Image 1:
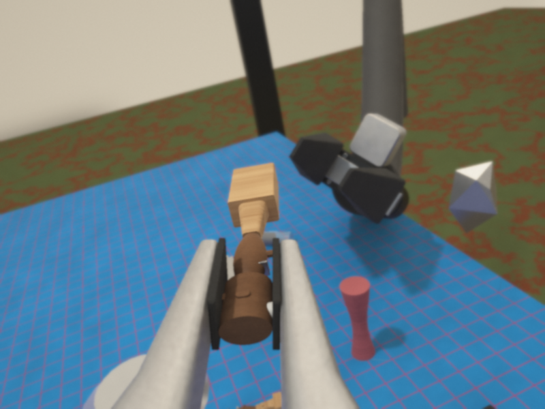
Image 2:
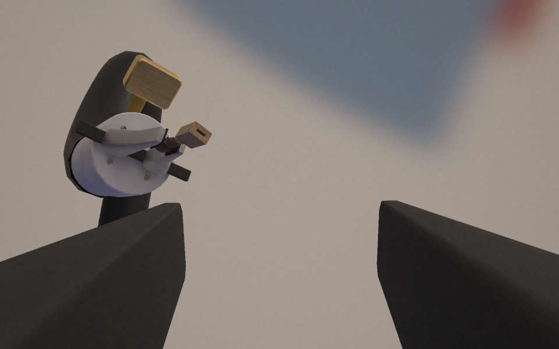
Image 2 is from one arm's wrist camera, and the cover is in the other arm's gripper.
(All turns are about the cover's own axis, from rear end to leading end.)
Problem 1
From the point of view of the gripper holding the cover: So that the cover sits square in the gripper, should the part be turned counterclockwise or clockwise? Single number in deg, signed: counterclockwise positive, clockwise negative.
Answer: -11

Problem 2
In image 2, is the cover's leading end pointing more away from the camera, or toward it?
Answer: Toward
